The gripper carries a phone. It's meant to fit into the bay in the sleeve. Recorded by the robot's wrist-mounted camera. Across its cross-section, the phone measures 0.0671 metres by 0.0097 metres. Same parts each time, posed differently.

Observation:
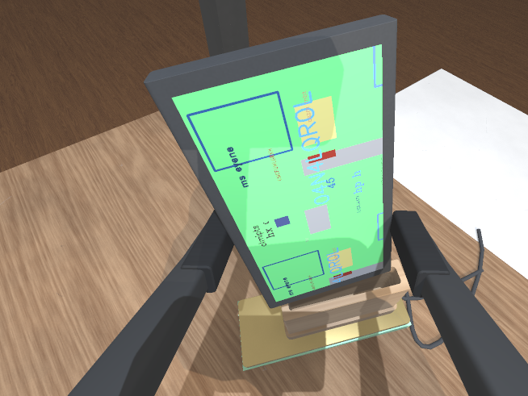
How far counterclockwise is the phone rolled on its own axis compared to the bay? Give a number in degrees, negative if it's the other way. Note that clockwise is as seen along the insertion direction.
+1
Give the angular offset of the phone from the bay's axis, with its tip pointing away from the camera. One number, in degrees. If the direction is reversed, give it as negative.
-10
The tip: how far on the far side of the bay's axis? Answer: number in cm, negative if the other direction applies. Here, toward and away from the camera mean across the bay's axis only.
-0.46
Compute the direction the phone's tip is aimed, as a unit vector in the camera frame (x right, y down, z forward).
[0.17, 0.75, 0.64]

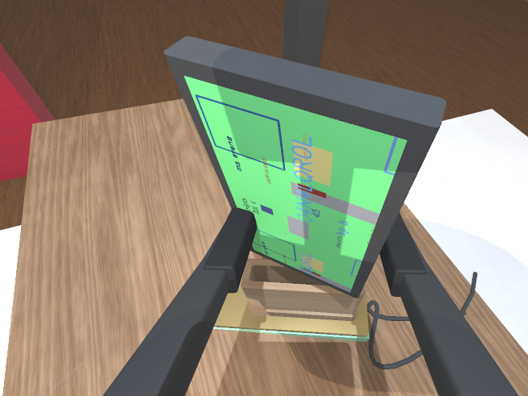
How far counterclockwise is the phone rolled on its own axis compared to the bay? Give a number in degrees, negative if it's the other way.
-21
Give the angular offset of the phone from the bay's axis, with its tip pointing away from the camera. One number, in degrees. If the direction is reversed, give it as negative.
+3
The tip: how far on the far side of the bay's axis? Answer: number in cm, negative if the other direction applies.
-0.26
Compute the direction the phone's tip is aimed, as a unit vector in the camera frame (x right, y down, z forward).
[0.01, 0.60, 0.80]

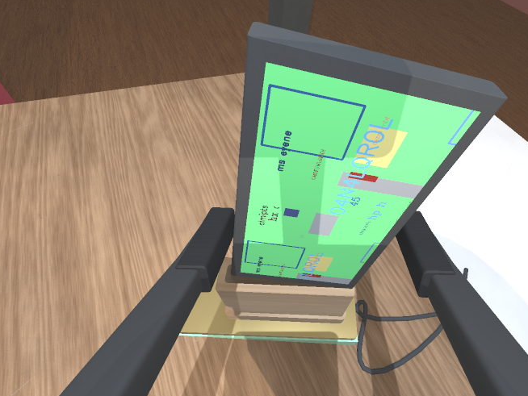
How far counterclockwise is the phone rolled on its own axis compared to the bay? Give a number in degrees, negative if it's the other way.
0
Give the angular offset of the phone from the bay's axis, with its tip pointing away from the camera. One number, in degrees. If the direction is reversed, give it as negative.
-5
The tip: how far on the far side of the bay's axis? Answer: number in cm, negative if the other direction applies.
-0.09
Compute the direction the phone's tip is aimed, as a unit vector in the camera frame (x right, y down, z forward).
[-0.23, 0.67, 0.70]

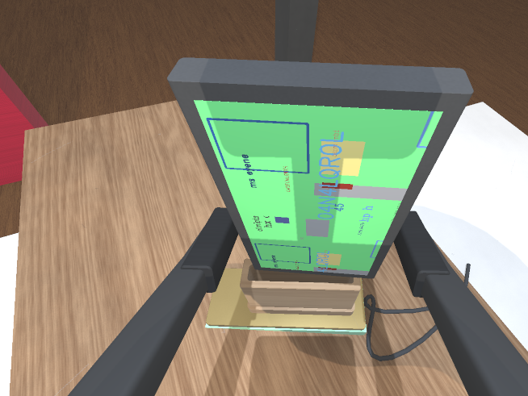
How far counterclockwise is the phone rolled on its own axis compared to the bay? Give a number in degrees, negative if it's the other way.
-3
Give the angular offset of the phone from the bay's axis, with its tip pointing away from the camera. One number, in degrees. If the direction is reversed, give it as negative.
+2
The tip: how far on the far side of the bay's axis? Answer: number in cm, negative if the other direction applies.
-0.51
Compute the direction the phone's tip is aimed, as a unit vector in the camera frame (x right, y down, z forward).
[0.01, 0.60, 0.80]

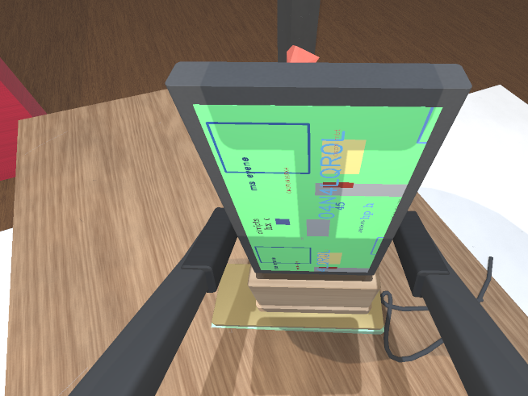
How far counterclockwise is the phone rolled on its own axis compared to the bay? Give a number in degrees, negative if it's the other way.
0
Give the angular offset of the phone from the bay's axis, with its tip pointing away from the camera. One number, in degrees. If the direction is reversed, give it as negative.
0
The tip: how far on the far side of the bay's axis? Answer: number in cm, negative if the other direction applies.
0.00
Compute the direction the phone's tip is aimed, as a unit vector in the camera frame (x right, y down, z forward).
[0.01, 0.60, 0.80]

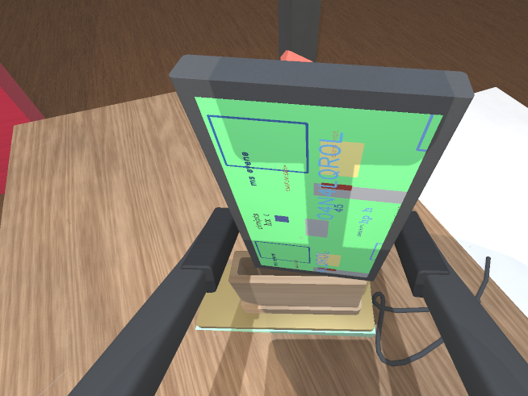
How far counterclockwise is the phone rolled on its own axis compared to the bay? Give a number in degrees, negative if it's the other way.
-6
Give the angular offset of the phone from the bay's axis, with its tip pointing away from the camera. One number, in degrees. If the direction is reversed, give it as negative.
+3
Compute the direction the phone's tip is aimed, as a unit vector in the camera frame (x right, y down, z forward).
[0.01, 0.60, 0.80]

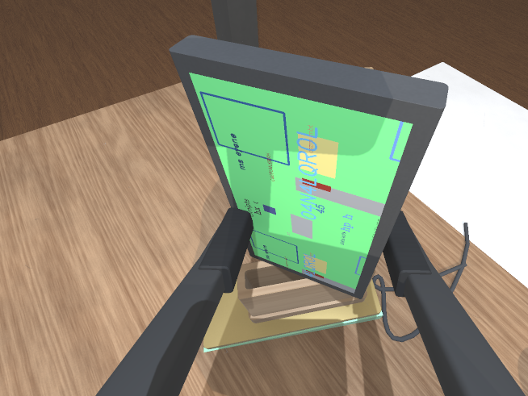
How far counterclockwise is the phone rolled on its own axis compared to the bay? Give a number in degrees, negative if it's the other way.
-32
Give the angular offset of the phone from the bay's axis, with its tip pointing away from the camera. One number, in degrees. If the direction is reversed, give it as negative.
-2
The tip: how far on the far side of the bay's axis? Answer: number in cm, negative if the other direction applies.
-0.02
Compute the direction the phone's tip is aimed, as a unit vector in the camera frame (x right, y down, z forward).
[0.01, 0.63, 0.77]

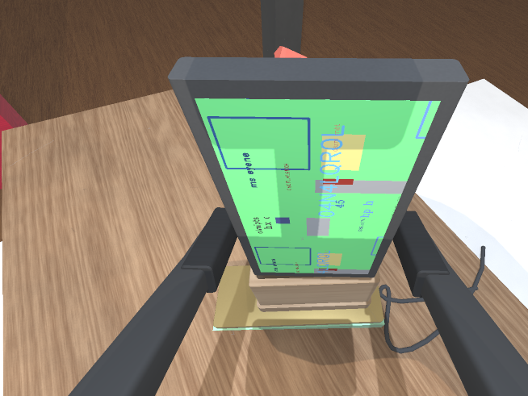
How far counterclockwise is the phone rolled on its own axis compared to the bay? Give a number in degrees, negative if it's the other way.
-3
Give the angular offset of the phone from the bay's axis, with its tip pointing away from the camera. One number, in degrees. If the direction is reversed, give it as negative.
-2
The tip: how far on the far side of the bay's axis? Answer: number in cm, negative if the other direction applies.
-0.34
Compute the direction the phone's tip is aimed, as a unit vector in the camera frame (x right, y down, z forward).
[0.00, 0.62, 0.78]
